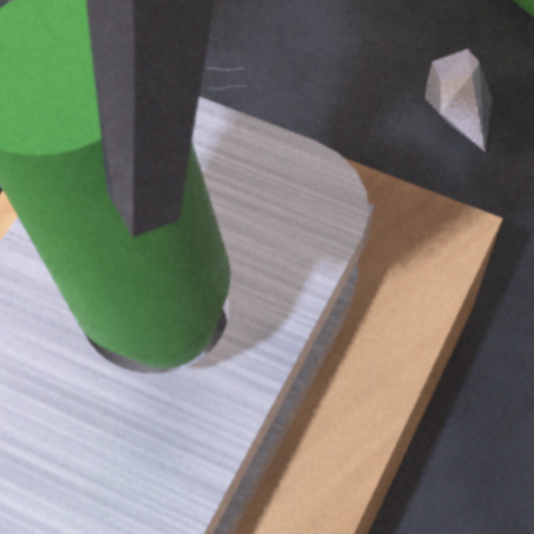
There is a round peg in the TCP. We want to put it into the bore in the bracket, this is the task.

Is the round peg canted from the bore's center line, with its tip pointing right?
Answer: Yes
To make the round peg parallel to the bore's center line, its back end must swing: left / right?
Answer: Right
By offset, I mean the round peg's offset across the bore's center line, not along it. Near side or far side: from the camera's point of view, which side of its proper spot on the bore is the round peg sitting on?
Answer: Near side
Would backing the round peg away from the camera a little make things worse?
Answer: No
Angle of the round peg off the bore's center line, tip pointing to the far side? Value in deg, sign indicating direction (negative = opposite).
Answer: +2
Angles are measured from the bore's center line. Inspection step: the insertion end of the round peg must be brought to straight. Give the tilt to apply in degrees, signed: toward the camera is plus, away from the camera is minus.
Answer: 2°
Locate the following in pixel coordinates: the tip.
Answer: (168, 327)
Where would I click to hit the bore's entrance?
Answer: (154, 308)
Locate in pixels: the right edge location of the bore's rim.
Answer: (228, 303)
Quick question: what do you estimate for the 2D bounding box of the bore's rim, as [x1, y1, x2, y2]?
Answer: [80, 247, 228, 373]
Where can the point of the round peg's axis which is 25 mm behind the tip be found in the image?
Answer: (133, 245)
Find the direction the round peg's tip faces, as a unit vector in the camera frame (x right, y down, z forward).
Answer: [0.18, 0.45, 0.88]
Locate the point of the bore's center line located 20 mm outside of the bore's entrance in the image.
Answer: (149, 240)
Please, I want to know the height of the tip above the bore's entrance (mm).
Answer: 12.6
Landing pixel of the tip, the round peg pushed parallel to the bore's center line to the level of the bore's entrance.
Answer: (170, 367)
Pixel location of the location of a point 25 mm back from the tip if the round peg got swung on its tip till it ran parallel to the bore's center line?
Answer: (164, 235)
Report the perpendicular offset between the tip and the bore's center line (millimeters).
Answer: 11.8
